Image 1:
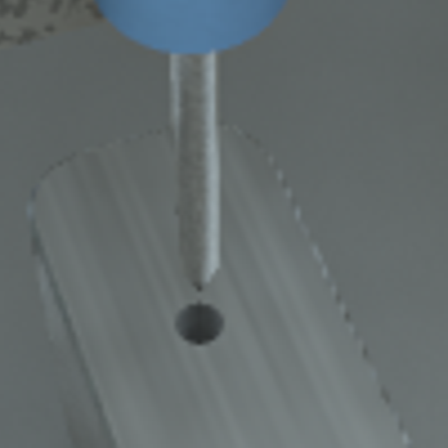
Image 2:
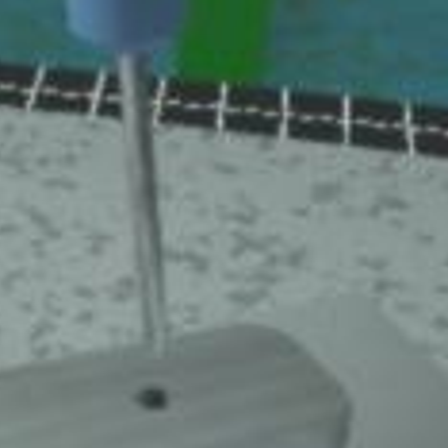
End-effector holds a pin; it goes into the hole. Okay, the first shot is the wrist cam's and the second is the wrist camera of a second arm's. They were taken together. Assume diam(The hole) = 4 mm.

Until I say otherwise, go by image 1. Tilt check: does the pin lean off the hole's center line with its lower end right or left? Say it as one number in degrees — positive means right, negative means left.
0
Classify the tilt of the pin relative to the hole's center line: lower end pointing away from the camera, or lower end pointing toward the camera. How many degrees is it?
Away, 8°
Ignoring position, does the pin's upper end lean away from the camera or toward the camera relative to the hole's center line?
Toward
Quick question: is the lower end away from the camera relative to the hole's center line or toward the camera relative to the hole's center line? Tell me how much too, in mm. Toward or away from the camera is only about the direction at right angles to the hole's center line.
Away, 0.2 mm
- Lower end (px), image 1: [199, 289]
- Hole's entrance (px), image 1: [199, 323]
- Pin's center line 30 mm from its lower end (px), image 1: [193, 67]
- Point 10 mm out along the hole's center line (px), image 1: [198, 252]
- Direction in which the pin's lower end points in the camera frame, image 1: [0.00, 0.38, 0.93]
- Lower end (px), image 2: [157, 363]
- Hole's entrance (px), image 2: [152, 398]
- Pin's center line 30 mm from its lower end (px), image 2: [136, 107]
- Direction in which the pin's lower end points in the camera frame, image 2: [0.03, 0.82, 0.57]
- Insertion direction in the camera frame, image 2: [-0.10, 0.83, 0.55]
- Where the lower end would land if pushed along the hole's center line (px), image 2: [155, 399]
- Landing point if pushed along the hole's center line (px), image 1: [199, 321]
